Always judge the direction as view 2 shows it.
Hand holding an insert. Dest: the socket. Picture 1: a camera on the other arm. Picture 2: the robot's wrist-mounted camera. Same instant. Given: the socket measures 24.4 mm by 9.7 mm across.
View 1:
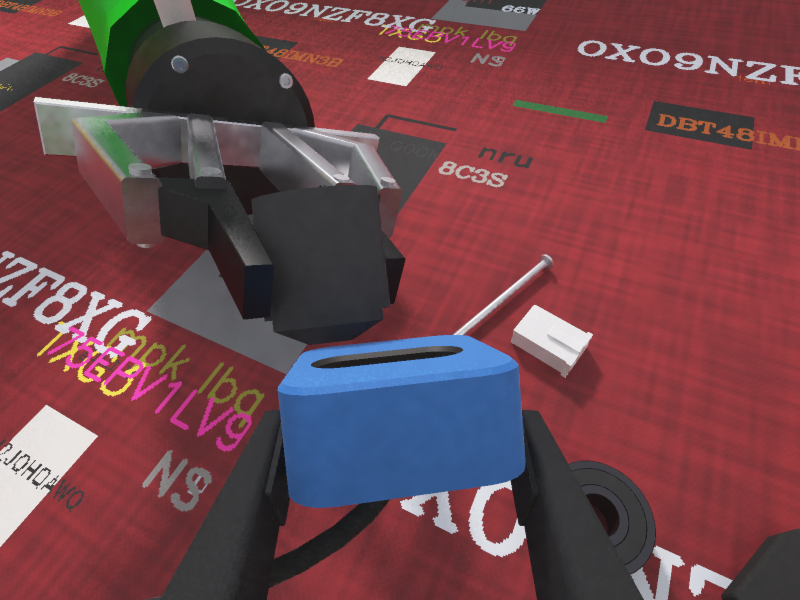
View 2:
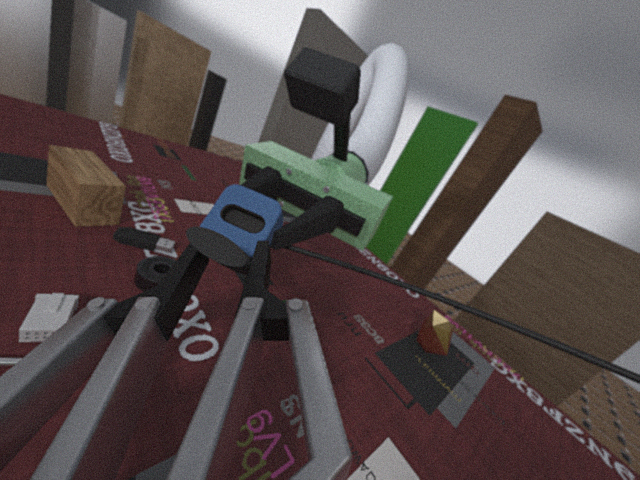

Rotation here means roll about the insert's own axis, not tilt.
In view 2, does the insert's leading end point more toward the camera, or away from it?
Away

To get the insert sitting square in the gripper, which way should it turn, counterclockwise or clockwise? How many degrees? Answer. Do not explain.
Counterclockwise, 29°

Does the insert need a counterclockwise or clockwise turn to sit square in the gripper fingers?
Counterclockwise
